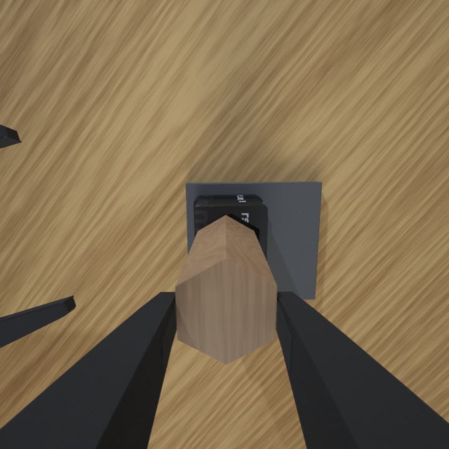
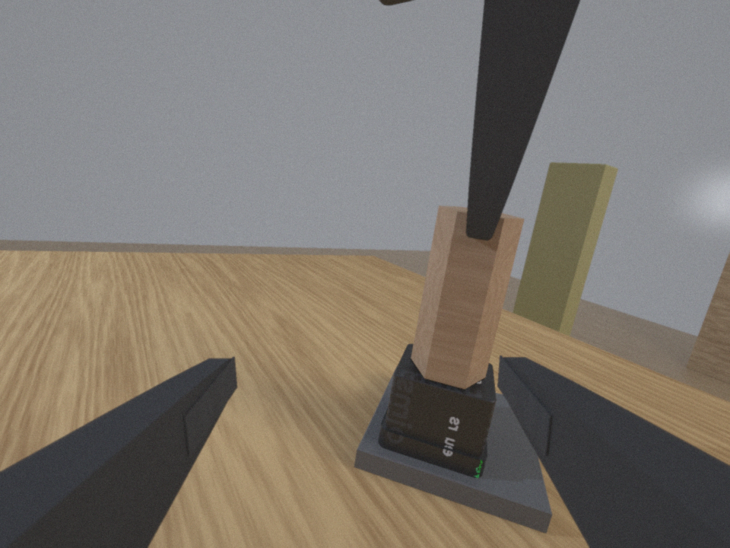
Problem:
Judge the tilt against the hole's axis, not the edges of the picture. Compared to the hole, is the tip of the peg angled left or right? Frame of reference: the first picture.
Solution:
Right.
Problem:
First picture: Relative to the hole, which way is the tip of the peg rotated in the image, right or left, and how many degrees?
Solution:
Right, 2 degrees
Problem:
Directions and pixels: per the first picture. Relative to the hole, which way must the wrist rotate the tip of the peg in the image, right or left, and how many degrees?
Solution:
Left, 2 degrees
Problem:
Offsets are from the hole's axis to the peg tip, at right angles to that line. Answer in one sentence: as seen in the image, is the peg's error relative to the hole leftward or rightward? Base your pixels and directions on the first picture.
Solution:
Its error is leftward.
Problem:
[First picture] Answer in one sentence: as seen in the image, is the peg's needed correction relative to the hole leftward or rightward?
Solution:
Its needed correction is rightward.
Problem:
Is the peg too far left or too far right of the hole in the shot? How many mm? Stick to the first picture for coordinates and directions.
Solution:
Left, 3.1 mm
